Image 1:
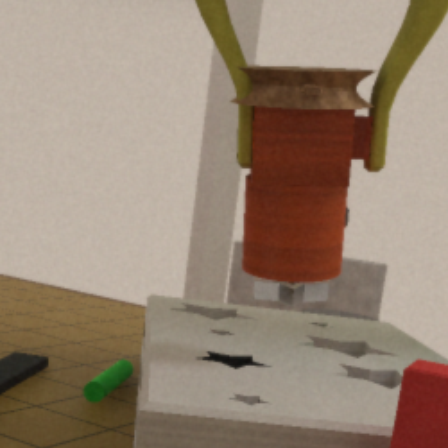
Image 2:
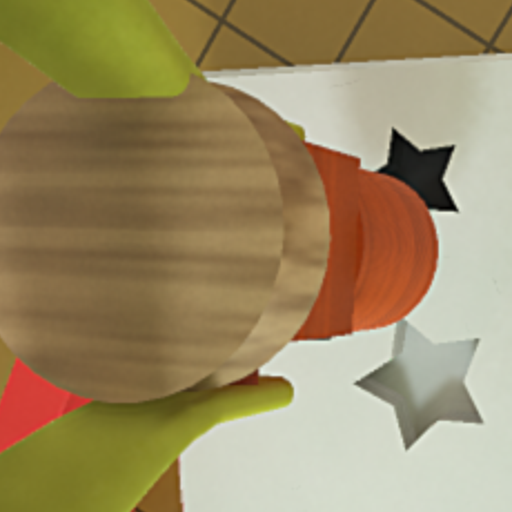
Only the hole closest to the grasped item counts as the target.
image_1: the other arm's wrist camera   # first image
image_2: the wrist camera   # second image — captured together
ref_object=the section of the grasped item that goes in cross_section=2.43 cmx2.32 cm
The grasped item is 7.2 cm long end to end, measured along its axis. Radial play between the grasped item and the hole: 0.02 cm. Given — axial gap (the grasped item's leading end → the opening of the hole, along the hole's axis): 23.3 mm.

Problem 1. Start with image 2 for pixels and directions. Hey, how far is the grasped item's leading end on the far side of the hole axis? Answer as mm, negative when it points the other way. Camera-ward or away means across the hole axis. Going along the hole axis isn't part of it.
-0.6
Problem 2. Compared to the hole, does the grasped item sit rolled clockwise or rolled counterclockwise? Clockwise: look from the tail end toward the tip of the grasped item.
clockwise
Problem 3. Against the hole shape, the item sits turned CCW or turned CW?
CW
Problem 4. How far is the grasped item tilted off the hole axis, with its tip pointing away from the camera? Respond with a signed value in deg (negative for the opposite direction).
-8.1
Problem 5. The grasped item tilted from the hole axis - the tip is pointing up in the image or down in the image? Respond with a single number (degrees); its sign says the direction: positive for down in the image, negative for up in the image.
6.1
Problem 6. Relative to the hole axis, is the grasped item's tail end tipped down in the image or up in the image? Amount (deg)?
6.1 degrees up
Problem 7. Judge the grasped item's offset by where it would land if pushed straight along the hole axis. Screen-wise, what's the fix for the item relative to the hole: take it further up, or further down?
Take it further up on the screen.
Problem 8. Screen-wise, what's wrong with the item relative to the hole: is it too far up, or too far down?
It's too far down on the screen.
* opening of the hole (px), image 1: [232, 360]
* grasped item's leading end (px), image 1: [289, 297]
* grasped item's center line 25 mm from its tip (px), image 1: [294, 222]
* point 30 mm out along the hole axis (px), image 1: [243, 271]
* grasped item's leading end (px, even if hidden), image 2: [386, 252]
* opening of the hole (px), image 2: [412, 180]
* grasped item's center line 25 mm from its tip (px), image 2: [321, 247]
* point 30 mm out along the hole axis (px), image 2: [367, 176]
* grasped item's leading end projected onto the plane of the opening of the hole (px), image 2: [418, 247]
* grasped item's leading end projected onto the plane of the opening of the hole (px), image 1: [279, 365]
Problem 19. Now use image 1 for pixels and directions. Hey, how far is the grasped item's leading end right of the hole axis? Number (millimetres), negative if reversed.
16.1
